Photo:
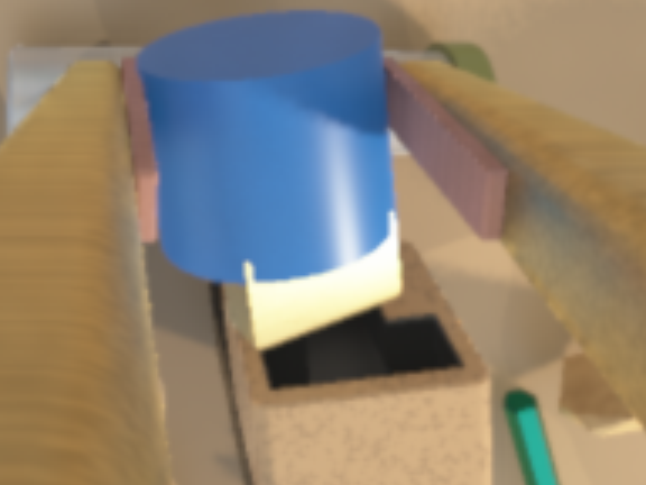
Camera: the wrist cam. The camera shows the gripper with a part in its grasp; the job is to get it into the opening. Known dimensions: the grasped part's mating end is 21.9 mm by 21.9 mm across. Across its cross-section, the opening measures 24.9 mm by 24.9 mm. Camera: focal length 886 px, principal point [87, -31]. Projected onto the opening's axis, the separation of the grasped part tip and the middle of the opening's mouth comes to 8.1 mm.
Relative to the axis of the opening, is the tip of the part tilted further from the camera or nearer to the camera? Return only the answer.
nearer

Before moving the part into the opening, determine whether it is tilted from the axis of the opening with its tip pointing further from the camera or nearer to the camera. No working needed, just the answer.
nearer

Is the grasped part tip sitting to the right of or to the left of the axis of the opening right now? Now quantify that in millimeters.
left, 7.5 mm

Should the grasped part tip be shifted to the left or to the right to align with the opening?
right

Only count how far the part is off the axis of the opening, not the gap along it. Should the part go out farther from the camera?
Yes

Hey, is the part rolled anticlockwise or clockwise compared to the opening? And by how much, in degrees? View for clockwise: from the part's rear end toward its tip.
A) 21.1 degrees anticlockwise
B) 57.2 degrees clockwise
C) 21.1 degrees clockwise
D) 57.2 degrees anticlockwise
A

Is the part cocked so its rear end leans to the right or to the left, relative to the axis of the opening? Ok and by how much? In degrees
left, 1.3 degrees
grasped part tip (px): [284, 286]
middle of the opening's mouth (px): [340, 313]
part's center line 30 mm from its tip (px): [261, 81]
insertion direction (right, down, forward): [0.14, 0.94, 0.30]
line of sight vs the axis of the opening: 50.7 degrees
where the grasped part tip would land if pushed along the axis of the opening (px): [288, 334]
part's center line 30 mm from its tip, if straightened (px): [266, 91]
